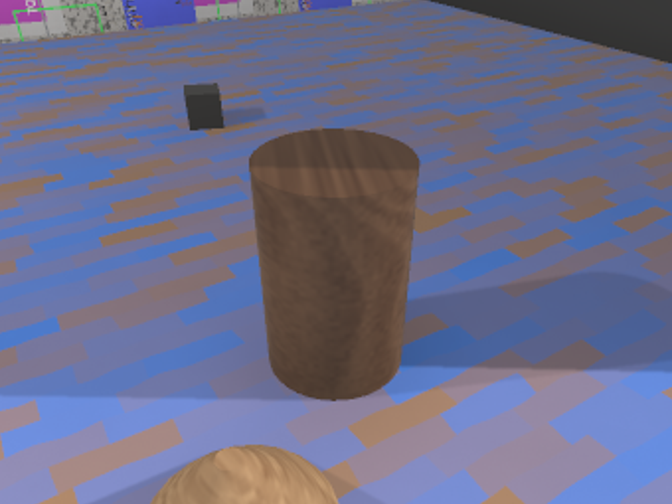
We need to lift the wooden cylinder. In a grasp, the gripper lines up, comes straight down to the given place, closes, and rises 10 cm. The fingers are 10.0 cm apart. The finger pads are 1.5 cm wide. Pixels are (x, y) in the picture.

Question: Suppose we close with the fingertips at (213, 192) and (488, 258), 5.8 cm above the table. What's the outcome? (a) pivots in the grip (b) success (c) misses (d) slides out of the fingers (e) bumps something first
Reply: b
